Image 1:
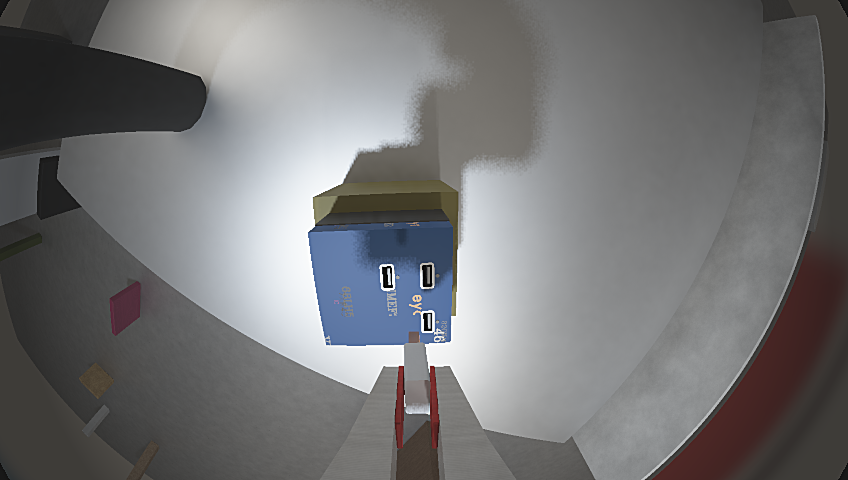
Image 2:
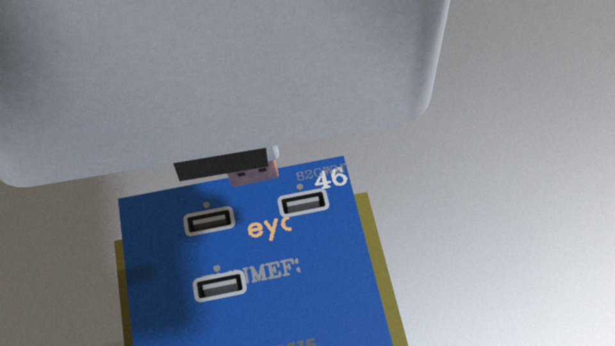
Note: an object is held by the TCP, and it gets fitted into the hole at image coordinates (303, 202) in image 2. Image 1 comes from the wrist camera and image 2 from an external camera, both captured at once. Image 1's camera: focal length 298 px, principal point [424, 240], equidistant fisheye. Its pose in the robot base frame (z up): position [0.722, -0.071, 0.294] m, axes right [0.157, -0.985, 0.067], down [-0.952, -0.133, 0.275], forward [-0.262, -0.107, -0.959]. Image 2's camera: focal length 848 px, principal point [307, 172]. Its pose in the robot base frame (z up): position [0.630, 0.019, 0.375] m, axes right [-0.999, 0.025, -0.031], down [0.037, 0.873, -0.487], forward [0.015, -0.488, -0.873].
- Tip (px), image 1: [413, 343]
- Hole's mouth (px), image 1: [427, 322]
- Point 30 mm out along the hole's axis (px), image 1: [432, 354]
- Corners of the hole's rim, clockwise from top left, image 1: [423, 312], [432, 312], [432, 331], [423, 331]
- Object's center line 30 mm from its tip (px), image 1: [416, 386]
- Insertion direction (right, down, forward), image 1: [-0.07, -0.27, 0.96]
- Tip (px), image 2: [254, 175]
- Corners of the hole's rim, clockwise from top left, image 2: [280, 199], [322, 191], [325, 206], [284, 214]
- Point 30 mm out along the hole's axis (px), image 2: [299, 151]
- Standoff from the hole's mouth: 38 mm
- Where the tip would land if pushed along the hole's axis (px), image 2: [265, 238]
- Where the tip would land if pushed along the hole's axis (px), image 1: [411, 302]
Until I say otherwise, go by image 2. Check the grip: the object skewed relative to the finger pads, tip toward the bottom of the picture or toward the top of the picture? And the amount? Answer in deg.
Down, 2 degrees
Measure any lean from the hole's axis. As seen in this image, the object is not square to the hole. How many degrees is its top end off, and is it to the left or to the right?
5 degrees, to the left
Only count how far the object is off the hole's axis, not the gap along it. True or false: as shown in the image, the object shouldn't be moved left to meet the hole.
True
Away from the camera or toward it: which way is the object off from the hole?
toward
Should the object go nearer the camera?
No
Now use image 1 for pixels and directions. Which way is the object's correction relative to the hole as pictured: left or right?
Right
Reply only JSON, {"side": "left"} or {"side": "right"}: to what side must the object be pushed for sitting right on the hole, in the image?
{"side": "right"}
